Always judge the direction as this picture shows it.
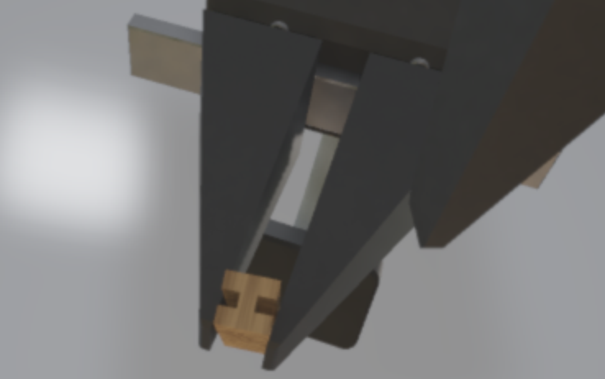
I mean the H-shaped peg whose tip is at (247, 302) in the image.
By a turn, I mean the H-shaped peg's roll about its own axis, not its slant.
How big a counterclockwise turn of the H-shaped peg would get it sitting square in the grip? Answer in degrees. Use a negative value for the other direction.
-6
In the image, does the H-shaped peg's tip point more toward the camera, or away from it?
Toward
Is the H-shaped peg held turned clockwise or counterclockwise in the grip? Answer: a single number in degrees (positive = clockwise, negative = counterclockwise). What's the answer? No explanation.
-6
